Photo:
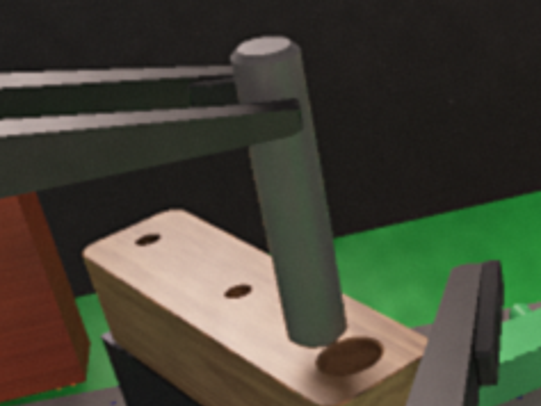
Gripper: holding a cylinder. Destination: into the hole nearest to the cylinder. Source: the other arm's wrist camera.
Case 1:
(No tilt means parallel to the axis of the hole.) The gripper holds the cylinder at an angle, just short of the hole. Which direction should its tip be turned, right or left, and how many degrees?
Right, 3 degrees

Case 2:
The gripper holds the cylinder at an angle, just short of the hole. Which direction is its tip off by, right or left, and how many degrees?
Left, 3 degrees

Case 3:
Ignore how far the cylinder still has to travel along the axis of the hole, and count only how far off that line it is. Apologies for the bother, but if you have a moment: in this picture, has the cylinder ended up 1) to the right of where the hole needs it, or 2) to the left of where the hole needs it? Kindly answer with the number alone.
2

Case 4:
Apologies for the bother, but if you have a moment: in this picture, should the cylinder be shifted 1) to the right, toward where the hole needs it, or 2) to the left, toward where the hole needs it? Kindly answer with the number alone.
1

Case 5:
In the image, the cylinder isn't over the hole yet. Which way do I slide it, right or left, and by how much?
Right, 5.3 mm

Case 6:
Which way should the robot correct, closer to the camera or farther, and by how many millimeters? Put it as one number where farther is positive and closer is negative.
-3.5 mm
